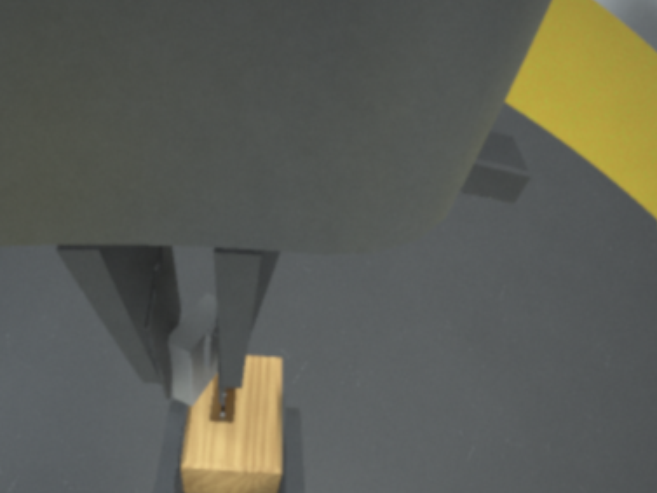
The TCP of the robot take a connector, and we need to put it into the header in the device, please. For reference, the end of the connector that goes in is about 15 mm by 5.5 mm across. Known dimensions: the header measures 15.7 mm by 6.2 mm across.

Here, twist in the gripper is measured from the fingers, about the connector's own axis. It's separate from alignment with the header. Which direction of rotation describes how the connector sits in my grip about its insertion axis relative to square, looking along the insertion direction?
Clockwise
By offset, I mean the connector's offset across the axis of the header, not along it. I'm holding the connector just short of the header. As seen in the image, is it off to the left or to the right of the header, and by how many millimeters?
To the left, 6.0 mm
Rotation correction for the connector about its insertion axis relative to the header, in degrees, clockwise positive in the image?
-25
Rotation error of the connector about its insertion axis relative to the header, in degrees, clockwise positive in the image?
+25
